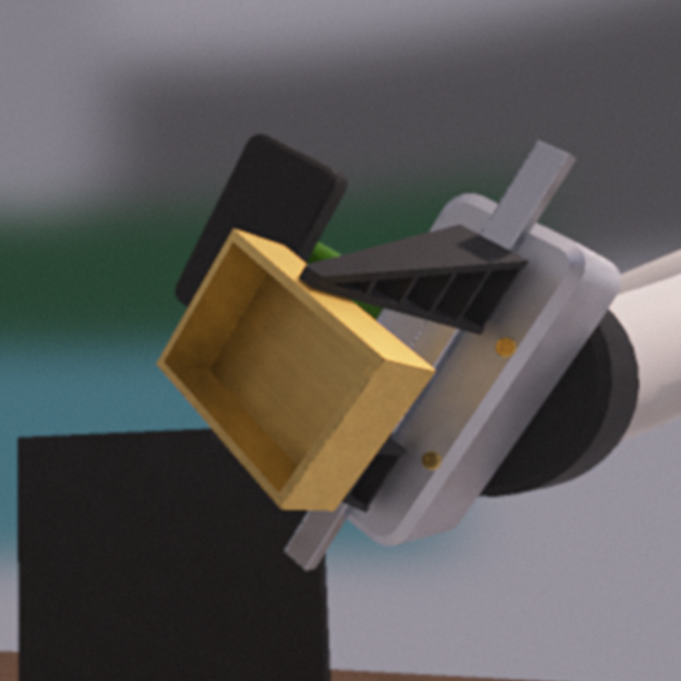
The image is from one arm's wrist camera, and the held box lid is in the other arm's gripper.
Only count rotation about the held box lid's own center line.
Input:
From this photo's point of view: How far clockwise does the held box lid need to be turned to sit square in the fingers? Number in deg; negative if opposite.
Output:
-4
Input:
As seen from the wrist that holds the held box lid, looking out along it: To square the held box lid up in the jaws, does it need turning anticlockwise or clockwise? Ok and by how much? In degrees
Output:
4° clockwise
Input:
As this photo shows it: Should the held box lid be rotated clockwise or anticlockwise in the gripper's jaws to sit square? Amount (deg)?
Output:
4° anticlockwise
